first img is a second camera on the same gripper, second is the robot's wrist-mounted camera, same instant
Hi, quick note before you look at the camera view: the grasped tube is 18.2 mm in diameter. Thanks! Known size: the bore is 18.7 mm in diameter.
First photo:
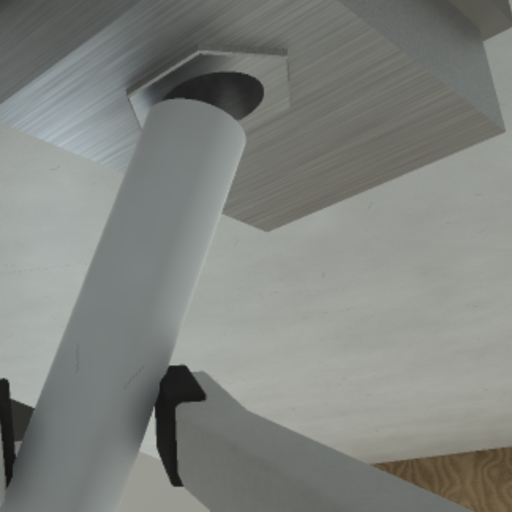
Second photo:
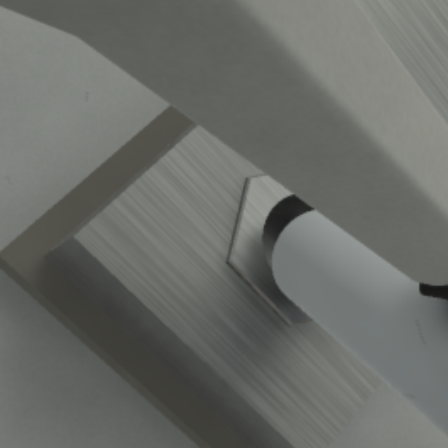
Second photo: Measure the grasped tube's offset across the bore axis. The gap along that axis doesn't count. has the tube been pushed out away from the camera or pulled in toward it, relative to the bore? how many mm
pulled in toward the camera, 2 mm
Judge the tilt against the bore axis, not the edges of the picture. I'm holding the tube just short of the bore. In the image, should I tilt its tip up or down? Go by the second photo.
Down
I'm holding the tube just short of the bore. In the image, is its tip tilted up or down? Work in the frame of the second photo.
Up
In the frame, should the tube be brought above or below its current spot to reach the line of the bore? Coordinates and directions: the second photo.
Above
